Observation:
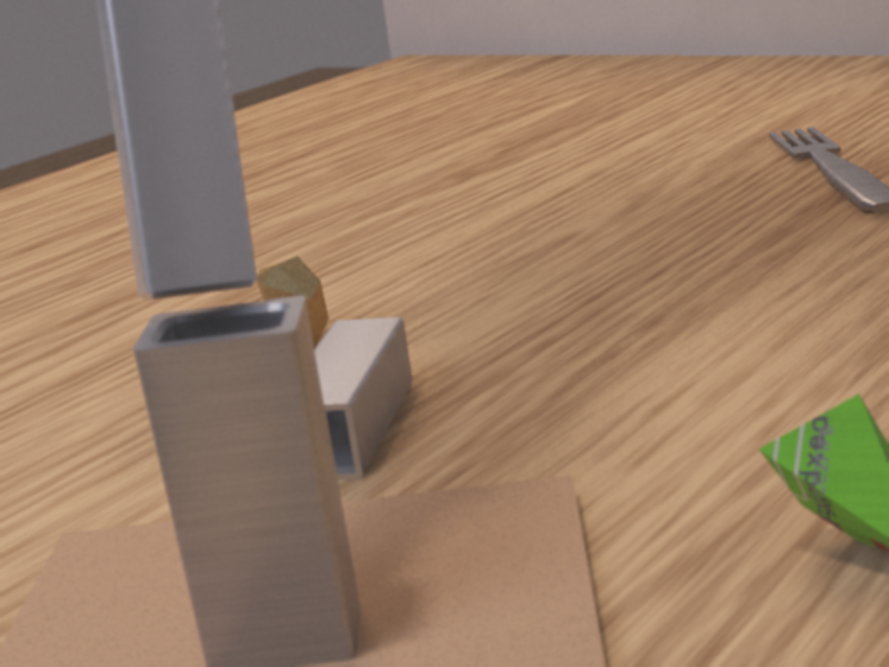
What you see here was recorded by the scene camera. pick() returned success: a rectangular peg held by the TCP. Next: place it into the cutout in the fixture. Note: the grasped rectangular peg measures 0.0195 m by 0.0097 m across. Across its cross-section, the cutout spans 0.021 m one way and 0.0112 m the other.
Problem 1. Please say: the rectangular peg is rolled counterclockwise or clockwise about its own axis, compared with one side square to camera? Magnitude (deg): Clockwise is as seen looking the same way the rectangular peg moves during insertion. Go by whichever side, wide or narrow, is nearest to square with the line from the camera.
Counterclockwise, 12°
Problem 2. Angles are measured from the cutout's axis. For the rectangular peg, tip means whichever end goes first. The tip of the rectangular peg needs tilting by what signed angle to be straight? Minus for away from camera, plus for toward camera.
-19°
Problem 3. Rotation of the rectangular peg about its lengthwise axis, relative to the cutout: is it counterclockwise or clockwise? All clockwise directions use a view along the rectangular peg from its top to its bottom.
Counterclockwise
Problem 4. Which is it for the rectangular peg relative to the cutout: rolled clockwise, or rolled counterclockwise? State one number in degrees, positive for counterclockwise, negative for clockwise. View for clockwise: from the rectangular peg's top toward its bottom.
26
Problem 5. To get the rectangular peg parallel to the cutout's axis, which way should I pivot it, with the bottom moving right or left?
Right
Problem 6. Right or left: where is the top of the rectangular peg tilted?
right
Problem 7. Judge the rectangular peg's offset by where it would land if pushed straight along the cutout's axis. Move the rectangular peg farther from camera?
No
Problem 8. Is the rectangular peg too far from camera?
Yes
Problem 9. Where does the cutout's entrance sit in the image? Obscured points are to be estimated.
(221, 322)
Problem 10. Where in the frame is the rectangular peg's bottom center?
(198, 293)
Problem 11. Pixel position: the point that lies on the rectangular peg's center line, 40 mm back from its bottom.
(166, 63)
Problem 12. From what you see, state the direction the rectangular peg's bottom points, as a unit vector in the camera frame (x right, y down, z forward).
[0.14, 0.99, 0.02]
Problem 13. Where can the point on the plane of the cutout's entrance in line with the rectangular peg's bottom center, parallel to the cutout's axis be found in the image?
(203, 314)
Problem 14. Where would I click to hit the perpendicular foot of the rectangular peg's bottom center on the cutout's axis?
(216, 300)
